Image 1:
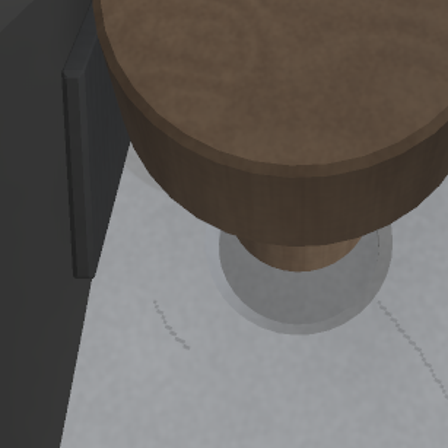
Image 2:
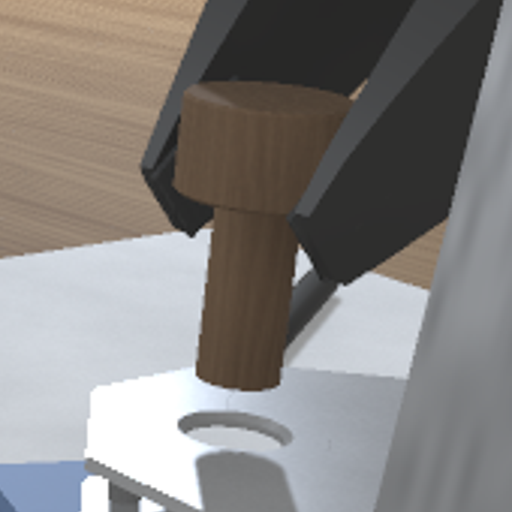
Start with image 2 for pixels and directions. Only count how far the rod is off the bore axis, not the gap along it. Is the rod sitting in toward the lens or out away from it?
in
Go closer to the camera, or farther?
Farther.
